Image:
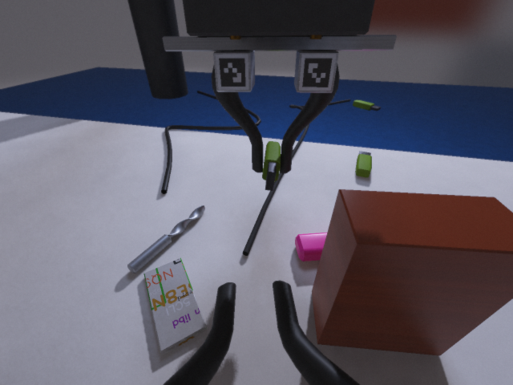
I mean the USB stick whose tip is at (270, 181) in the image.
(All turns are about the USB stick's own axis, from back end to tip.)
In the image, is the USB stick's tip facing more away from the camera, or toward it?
Toward
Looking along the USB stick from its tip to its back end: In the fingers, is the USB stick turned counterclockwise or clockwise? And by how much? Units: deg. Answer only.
Clockwise, 6.6°
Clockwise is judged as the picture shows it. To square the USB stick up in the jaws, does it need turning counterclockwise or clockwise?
Counterclockwise
